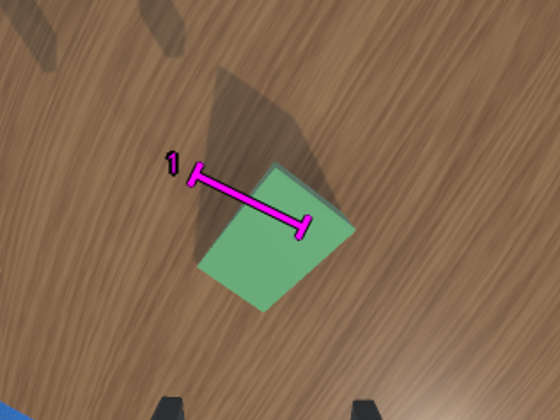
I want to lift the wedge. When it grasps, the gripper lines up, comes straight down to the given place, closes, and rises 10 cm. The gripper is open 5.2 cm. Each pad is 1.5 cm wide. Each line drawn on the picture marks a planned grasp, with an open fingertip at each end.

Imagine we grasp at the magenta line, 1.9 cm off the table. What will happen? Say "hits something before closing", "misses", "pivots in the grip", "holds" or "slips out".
hits something before closing
